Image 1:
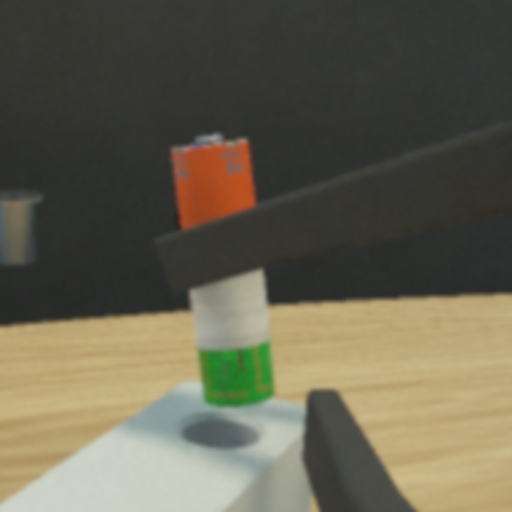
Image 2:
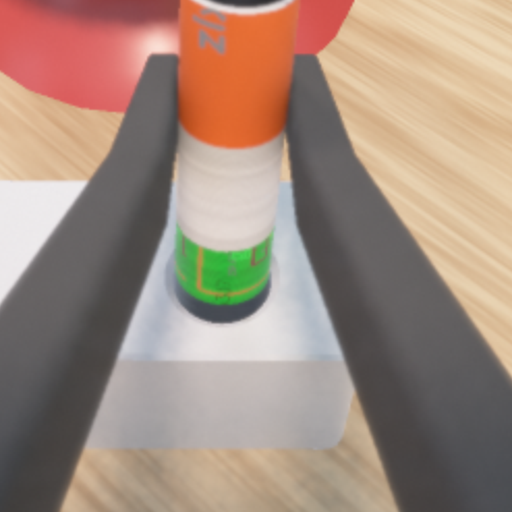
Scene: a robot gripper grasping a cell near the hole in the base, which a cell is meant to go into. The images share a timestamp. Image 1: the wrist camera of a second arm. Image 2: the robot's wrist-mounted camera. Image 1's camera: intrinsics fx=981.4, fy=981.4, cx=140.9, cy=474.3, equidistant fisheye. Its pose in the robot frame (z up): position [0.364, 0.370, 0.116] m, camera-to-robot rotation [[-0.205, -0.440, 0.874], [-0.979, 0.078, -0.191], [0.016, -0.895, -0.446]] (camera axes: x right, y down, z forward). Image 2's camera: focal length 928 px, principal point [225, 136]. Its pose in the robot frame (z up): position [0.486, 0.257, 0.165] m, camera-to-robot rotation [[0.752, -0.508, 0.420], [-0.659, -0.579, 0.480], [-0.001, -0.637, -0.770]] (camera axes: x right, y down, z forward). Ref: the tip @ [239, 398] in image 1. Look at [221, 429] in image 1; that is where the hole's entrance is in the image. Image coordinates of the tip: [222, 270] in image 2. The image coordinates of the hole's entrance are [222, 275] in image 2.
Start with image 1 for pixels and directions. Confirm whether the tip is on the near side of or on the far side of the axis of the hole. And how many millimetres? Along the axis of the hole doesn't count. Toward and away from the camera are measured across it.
1.4 mm to the near side

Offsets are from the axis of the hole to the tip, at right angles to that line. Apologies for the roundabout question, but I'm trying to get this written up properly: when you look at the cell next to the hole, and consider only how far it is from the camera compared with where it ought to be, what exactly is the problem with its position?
It's too close to the camera

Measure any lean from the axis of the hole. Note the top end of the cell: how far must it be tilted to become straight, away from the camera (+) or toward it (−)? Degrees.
-7°

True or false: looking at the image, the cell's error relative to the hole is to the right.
True

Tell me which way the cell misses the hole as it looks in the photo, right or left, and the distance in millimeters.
Right, 3.4 millimeters
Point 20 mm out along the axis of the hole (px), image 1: [225, 335]
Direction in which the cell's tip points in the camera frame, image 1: [0.13, 0.94, 0.31]
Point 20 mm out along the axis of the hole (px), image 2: [221, 202]
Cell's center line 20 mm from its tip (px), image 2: [228, 170]
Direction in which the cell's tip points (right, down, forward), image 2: [-0.05, 0.78, 0.63]
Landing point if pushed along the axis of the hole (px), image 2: [222, 295]
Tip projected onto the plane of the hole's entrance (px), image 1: [237, 433]

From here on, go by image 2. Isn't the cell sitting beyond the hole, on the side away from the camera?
No
